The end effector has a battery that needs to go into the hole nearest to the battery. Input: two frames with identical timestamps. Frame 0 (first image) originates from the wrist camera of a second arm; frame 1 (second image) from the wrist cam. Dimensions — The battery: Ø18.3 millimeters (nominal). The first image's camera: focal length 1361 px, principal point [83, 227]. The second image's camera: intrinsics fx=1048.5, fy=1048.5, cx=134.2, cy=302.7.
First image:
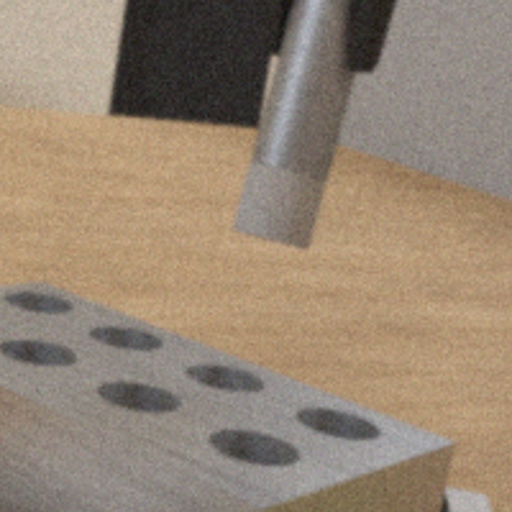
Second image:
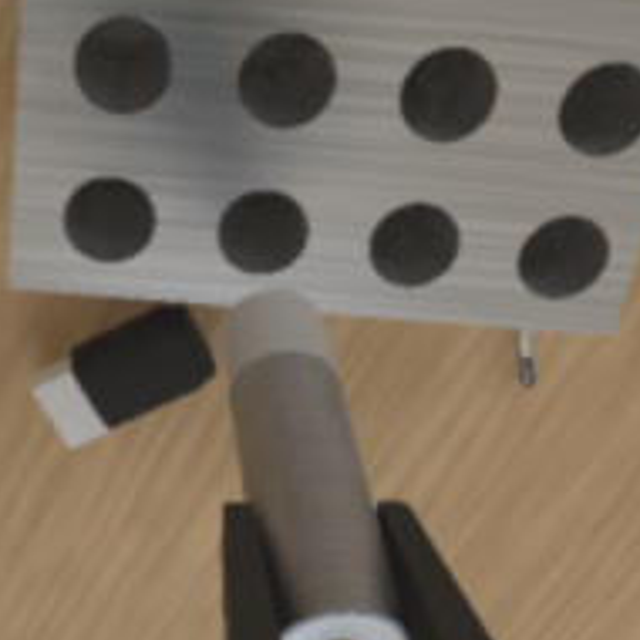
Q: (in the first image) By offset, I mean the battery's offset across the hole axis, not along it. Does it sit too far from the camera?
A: Yes.

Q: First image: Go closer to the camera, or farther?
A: Closer.

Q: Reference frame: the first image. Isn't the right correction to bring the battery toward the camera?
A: Yes

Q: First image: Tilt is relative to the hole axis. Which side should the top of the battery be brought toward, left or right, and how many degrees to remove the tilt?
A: Left, 5°

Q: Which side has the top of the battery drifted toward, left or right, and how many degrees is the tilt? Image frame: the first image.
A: Right, 5°

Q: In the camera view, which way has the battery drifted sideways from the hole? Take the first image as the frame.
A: To the right

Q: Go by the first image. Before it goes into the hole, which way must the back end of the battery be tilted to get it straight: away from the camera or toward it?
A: The back end must be tilted 12° toward the camera.

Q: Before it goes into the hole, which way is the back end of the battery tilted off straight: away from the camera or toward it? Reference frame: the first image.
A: The back end is tilted 12° away from the camera.
